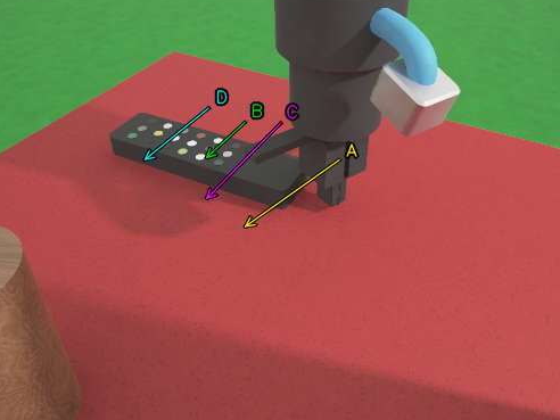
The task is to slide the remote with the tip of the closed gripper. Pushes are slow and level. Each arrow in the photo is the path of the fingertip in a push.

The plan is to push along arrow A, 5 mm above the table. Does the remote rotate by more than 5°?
Yes.
